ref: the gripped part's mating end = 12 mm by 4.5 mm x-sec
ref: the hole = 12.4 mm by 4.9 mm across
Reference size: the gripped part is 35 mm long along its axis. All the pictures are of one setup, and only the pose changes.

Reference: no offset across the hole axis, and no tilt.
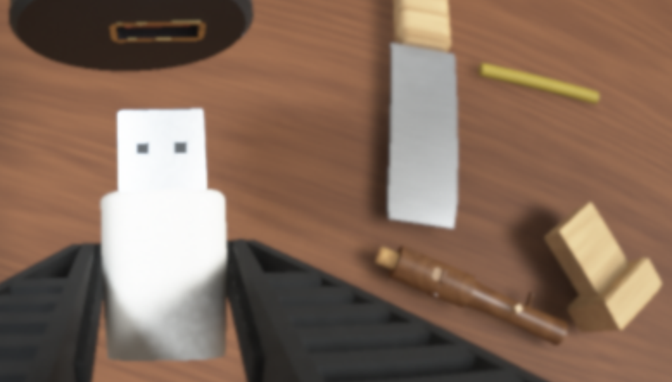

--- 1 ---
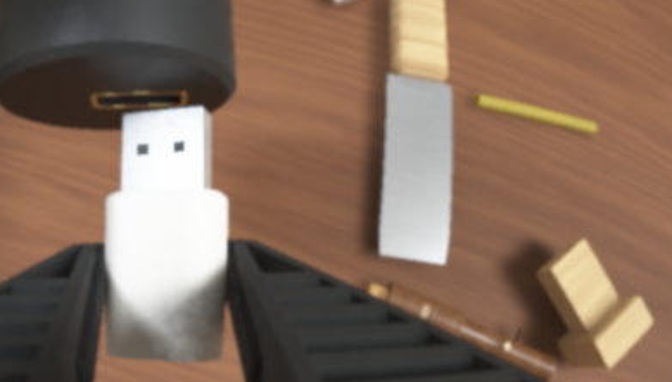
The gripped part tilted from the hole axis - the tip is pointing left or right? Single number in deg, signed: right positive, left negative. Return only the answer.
1.8
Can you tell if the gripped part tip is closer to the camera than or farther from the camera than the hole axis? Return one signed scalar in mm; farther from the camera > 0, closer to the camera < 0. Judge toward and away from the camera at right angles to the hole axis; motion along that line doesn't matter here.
-1.5
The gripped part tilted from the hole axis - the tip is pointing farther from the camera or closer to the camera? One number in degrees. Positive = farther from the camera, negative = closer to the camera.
0.0
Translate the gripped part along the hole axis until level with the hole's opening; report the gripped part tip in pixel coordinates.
[166, 96]

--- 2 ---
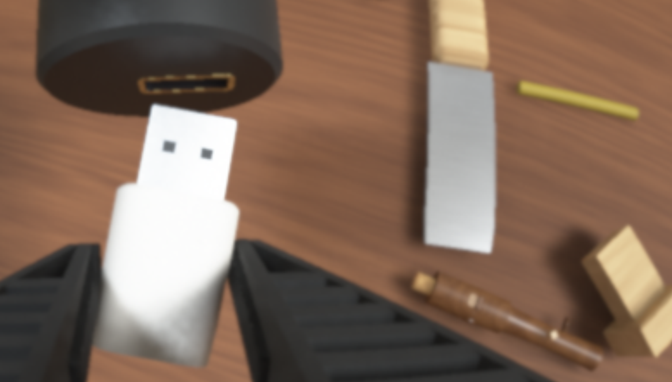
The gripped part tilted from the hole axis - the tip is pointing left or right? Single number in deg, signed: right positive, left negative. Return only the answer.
11.9
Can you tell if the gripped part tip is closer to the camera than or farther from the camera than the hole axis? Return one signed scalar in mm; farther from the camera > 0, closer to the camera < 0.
-1.4
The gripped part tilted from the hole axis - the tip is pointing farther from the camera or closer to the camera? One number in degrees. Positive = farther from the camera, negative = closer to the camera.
-0.1
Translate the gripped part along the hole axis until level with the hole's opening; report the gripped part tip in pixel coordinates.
[192, 80]

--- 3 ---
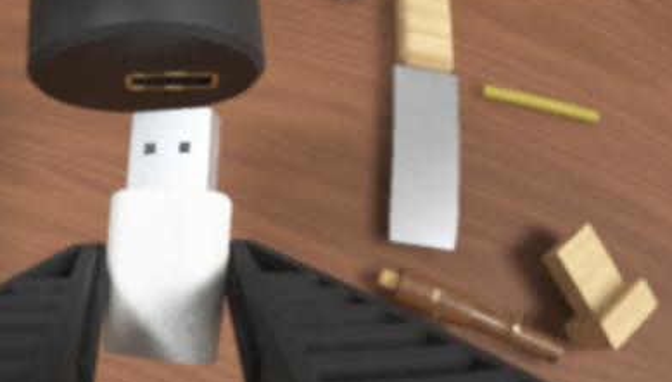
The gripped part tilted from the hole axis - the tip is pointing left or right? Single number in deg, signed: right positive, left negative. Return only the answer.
5.7
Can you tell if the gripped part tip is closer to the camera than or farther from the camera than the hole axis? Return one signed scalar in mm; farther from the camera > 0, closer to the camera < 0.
-4.1
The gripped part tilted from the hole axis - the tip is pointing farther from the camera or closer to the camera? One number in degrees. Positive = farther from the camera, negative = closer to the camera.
0.4
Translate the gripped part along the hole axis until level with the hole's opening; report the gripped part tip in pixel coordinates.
[174, 71]

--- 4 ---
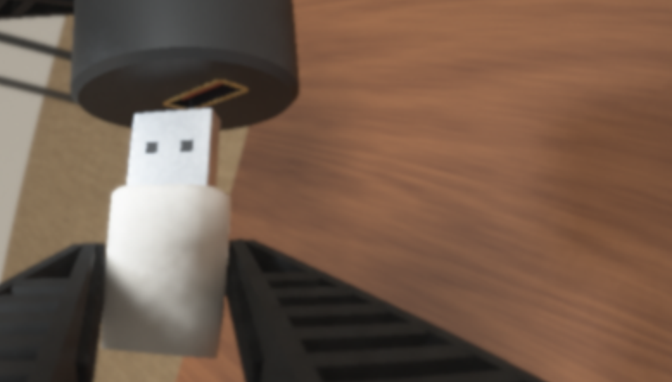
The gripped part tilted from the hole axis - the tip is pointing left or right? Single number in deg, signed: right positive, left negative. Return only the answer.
4.2
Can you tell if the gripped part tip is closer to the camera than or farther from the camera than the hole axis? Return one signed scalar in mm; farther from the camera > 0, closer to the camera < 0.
-3.3
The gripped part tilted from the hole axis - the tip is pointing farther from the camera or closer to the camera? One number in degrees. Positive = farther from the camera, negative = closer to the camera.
4.0
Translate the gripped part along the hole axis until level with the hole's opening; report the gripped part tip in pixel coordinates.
[177, 89]

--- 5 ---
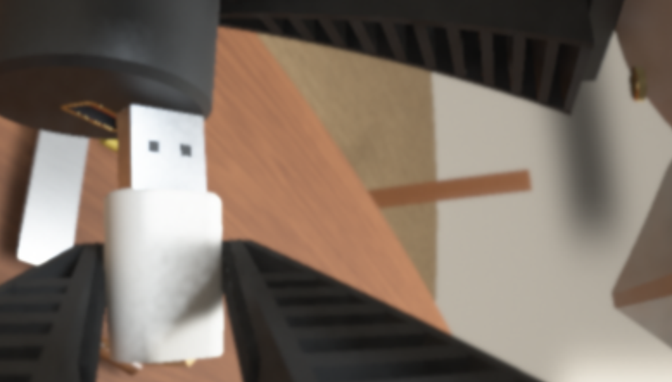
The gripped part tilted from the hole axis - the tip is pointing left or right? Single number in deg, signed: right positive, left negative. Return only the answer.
-6.6
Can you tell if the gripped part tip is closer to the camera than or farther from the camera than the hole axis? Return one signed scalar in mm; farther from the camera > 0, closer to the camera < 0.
-7.3
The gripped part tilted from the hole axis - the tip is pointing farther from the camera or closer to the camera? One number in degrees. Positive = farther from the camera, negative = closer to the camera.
-0.2
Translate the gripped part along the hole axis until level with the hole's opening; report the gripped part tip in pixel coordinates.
[160, 108]

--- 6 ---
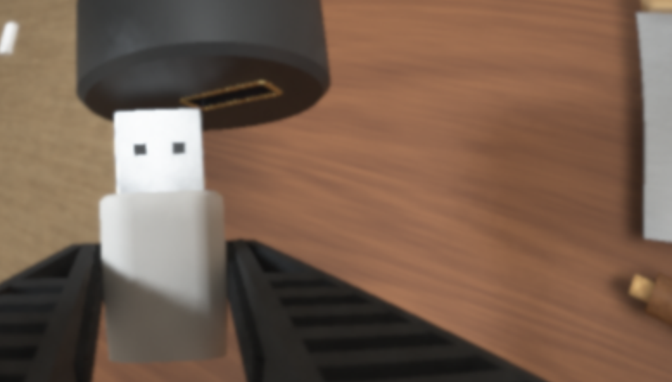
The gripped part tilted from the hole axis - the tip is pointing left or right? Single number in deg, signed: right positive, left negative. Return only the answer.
-0.7
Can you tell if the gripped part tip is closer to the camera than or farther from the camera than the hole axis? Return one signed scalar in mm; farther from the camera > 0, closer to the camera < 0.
1.7
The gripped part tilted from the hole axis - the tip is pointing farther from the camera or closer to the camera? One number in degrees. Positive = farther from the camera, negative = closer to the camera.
-1.0
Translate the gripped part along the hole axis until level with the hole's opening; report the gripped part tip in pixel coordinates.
[157, 102]

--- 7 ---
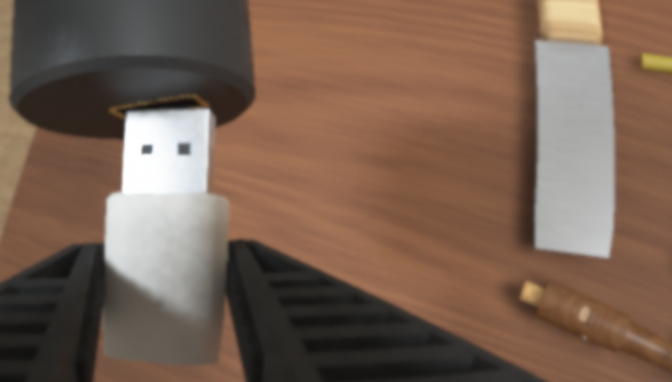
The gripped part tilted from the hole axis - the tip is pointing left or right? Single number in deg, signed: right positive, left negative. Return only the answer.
3.9
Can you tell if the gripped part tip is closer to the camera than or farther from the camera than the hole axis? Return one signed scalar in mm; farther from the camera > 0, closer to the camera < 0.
-2.0
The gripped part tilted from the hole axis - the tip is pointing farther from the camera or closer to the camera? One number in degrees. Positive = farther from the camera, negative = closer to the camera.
-2.5
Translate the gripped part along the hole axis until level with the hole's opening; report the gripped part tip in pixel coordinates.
[170, 103]
